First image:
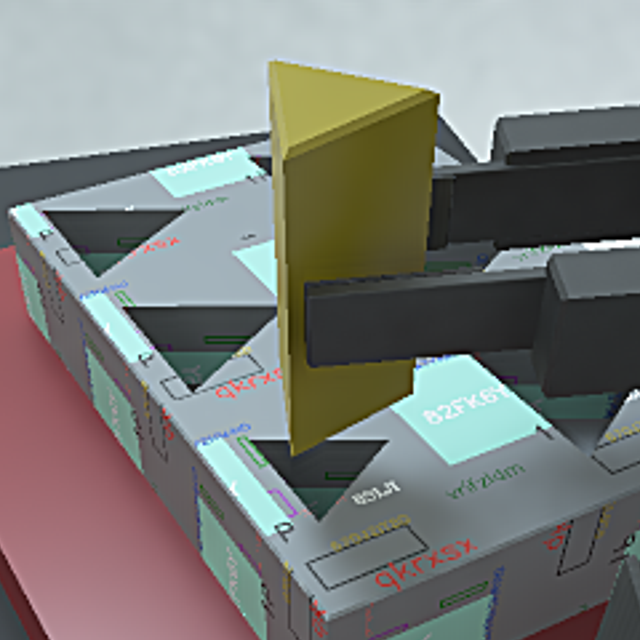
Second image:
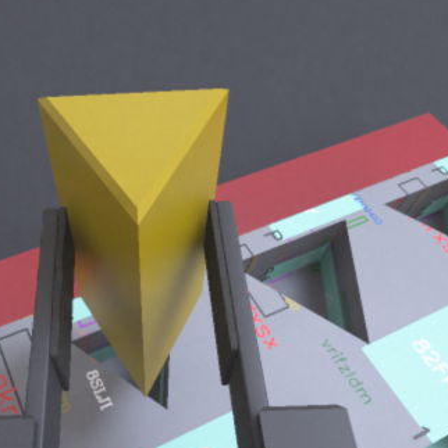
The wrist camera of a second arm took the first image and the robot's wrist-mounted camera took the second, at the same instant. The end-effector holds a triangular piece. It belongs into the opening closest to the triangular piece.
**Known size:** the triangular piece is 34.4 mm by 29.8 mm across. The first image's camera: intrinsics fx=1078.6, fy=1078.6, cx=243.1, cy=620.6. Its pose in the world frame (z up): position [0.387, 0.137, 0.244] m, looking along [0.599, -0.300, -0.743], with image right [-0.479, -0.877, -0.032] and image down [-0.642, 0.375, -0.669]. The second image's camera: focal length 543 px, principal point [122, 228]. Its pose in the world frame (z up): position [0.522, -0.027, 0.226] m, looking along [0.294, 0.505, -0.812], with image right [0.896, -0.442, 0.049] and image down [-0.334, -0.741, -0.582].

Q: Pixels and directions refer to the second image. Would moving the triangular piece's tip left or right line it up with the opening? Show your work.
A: Lower end at [142, 328], opening at [136, 348]
Gap along the axis ≈ 17.9 mm
Pushed straight in, it lands at [137, 354]
Its miss has a component of 2.4 px right
Scale that way ≈ 3.33 px/mm
Offset = 2.4 / 3.33 = 0.7 mm
So: left
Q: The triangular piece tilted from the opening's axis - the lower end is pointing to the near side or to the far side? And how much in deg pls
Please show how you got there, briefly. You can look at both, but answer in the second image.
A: If it were straight, the triangular piece would be seen about 26° from end-on
It's seen about 27° from end-on
Its top leans 27 - 26 = 1° to the far side, so its lower end points to the near side
So: 1° to the near side
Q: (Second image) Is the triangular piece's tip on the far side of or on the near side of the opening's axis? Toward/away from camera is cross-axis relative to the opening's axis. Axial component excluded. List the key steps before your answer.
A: The second image: lower end at [142, 328], opening at [136, 348]
The first image: lower end at [327, 405], opening at [318, 466]
Let g be the gap along the axis, d the offset away from the second image's camera, and s the offset to the right in the second image
s ≈ 0.7 mm
In the second image it looks 5.6 mm out along the axis: 0.4 g + 0.92 d - 0.01 s = 5.6
In the first image it looks 14.1 mm out along the axis: 0.77 g + 0.05 d + 0.64 s = 14.1
Solving: g = 17.8 mm, d = -1.7 mm
So: near side
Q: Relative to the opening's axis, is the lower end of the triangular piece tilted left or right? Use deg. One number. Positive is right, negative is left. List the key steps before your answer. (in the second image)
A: Lower end at [142, 328]
50 mm back along its center line: [137, 214]
If it were straight, that would be at [162, 219]
The difference has a component of 25.3 px left
At about 5.02 px/mm, that's 25.3 / 5.02 = 5.0 mm
Its top leans asin(5.0 / 50) = 6° that way, so its lower end points right
So: 6
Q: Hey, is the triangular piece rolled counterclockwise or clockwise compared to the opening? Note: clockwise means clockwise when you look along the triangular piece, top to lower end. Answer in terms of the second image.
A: clockwise
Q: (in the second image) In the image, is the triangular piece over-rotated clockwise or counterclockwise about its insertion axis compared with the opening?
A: clockwise
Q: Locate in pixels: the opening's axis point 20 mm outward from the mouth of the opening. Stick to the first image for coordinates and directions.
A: [320, 399]
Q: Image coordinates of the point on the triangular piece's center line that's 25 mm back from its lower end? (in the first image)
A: [328, 317]
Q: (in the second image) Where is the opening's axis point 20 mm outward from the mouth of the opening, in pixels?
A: [141, 319]
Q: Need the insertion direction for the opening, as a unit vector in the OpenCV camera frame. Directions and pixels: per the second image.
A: [-0.05, 0.58, 0.81]
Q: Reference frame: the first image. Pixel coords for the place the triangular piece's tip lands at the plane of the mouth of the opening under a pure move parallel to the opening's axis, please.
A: [325, 464]
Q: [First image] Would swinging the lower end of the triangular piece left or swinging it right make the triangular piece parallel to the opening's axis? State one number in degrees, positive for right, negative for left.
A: -1
